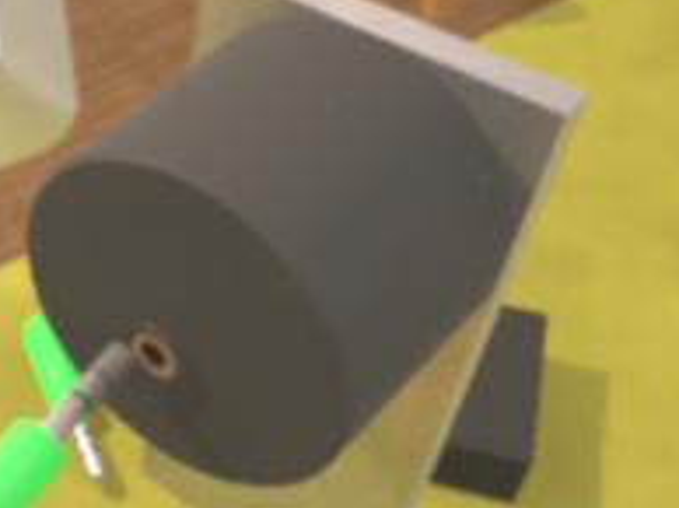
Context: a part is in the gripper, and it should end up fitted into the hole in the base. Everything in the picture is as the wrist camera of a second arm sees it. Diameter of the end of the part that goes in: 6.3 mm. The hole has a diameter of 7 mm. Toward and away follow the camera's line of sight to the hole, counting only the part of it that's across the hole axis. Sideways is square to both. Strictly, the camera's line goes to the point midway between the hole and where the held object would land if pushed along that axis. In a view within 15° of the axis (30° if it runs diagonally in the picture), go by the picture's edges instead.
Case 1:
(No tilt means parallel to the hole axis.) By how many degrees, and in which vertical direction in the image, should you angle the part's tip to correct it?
5° down

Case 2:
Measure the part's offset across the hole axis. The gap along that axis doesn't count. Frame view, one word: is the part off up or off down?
up

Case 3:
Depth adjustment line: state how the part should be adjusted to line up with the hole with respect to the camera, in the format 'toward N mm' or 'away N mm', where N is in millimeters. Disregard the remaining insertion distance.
toward 6.8 mm
